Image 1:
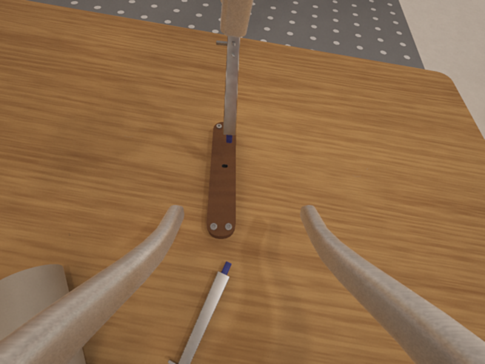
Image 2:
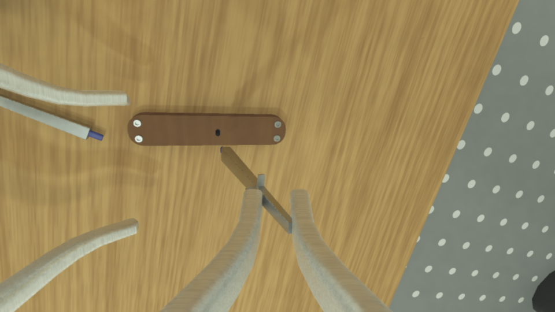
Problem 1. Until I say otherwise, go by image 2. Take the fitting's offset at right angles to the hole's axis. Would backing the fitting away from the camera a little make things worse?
Yes
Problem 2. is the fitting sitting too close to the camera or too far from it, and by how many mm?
too far from the camera, 3 mm
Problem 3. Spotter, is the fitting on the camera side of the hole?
No
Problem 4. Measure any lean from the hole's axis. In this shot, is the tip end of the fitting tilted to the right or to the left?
It's tilted to the left.
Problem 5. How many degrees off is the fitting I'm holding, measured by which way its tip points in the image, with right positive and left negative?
-13.1°
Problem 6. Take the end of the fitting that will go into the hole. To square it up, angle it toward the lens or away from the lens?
Away from the lens
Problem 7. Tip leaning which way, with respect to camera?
Toward the camera.
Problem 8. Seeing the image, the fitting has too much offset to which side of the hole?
The right
